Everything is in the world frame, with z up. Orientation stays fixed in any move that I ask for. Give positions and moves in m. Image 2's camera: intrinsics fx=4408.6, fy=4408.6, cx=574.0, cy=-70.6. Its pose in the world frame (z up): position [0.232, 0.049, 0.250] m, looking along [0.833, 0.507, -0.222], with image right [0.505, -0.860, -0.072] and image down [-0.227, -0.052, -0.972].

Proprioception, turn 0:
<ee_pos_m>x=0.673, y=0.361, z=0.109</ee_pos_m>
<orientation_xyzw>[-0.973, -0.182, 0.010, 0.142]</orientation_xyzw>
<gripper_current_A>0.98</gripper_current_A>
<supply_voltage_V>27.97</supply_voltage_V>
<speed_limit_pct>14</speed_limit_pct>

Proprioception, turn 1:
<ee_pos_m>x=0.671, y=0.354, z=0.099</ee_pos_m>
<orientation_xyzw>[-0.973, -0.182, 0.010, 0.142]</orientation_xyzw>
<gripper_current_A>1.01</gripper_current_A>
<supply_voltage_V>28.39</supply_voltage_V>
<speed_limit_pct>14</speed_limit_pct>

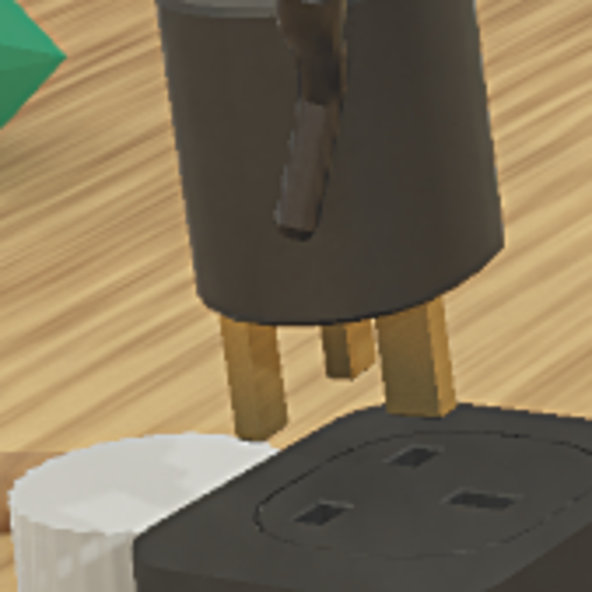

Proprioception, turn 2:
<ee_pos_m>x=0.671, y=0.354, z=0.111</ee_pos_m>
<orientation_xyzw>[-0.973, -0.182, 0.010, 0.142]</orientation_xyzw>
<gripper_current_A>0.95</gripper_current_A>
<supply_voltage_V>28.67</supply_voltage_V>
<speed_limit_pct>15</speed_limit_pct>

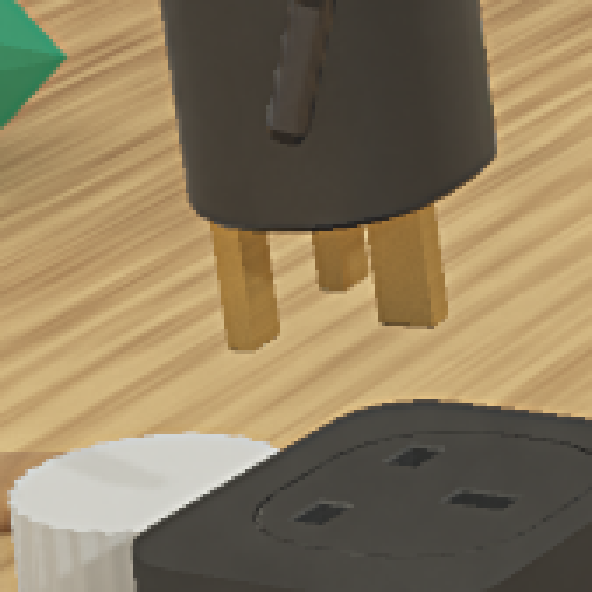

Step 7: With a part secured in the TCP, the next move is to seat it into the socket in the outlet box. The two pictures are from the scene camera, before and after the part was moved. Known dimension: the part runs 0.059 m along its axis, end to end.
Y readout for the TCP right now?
0.354 m

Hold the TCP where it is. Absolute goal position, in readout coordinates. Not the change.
x=0.671, y=0.354, z=0.111

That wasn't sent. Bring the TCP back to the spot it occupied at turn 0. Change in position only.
x=0.002, y=0.007, z=-0.002
